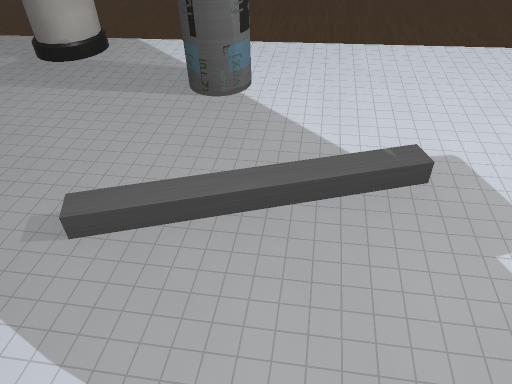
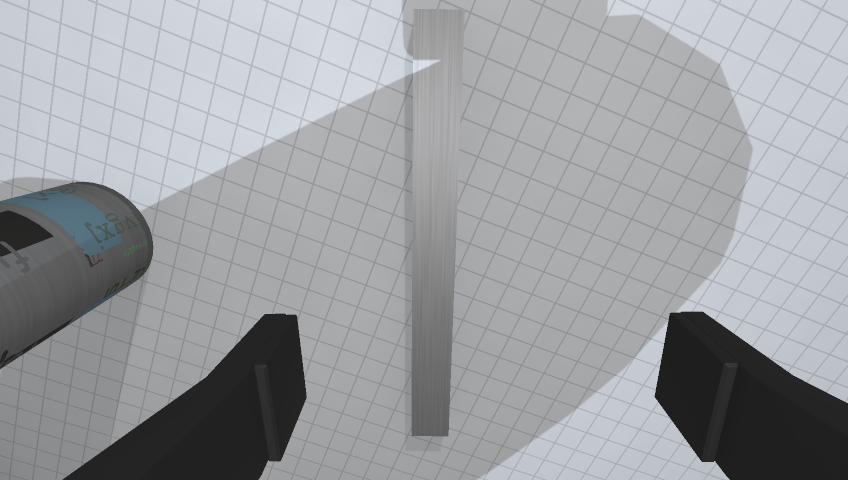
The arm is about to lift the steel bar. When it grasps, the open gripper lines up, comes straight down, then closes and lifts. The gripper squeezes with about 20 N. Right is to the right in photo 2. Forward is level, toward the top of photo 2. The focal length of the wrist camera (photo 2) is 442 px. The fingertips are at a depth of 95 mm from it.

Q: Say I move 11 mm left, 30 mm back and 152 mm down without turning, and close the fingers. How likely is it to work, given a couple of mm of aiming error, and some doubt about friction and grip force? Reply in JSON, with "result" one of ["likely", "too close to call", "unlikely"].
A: {"result": "likely"}

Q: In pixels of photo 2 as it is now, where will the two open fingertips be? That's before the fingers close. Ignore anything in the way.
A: [361, 249] and [498, 248]

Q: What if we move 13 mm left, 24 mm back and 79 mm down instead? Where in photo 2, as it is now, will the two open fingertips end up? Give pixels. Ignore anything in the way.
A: [330, 296] and [521, 295]
